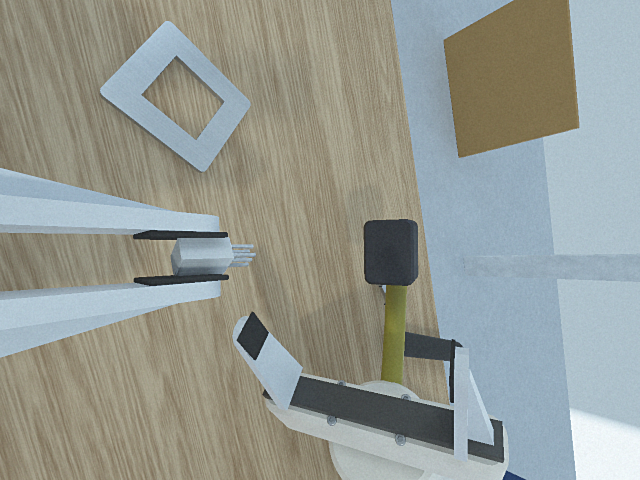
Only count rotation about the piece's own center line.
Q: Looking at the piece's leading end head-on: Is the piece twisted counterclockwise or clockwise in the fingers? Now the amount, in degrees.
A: clockwise, 31°
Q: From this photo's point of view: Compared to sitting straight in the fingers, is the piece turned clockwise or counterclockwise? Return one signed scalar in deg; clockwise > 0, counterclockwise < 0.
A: -31
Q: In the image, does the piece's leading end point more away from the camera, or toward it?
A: away
